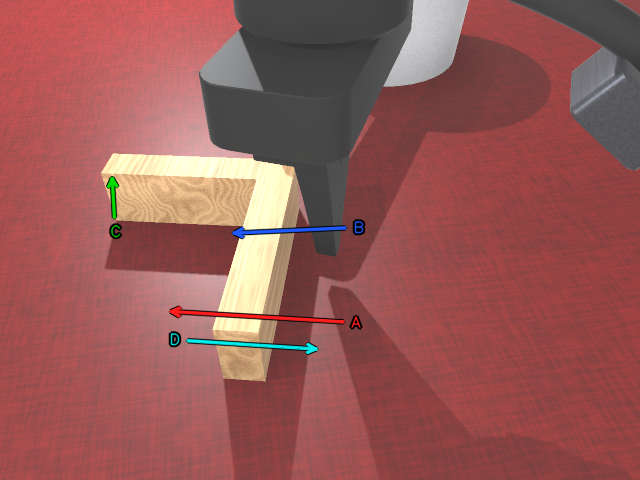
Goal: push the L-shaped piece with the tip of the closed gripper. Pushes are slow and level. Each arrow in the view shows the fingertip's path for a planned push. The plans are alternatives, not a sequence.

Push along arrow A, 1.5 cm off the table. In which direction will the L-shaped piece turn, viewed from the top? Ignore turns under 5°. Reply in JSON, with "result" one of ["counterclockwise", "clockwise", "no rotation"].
{"result": "clockwise"}

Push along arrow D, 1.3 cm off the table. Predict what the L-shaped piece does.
It slides, and turns counterclockwise by about 25° (seen from above).

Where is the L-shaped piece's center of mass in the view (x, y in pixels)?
(229, 227)
